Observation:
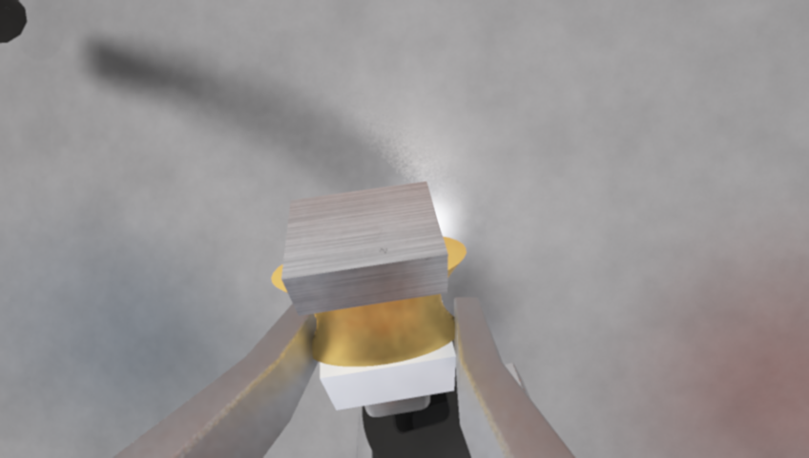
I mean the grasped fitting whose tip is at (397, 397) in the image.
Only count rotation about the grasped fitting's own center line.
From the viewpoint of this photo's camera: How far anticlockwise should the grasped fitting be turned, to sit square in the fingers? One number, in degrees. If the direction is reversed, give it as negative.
-11

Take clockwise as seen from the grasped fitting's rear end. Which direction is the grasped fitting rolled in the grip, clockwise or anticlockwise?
Anticlockwise

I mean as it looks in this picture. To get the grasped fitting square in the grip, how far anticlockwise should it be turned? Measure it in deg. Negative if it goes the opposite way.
-11
